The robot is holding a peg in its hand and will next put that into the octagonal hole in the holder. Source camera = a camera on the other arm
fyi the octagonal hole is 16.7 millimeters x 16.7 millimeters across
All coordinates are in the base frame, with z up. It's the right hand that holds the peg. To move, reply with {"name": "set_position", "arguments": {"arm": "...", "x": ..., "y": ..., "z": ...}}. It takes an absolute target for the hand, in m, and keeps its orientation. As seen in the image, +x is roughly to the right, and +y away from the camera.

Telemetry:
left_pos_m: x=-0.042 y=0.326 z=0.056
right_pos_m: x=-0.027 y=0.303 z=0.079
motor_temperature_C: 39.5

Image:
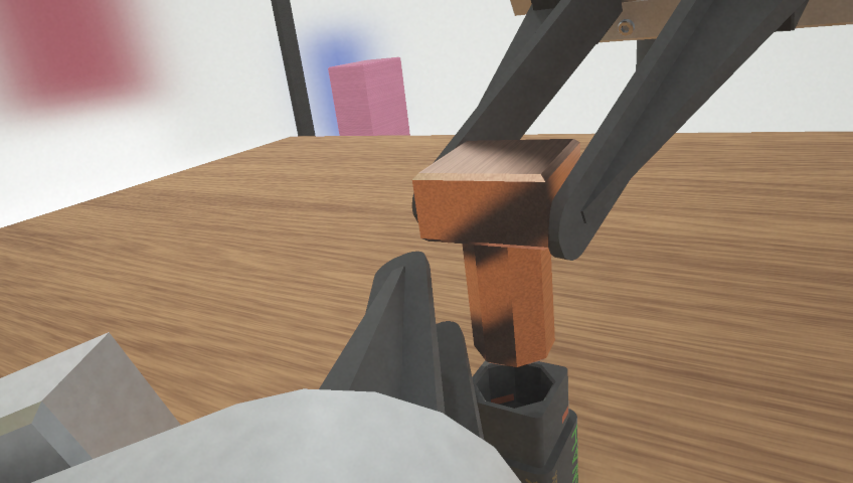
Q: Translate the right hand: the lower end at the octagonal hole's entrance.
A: {"name": "set_position", "arguments": {"arm": "right", "x": -0.027, "y": 0.308, "z": 0.066}}
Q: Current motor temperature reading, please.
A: 39.5 C
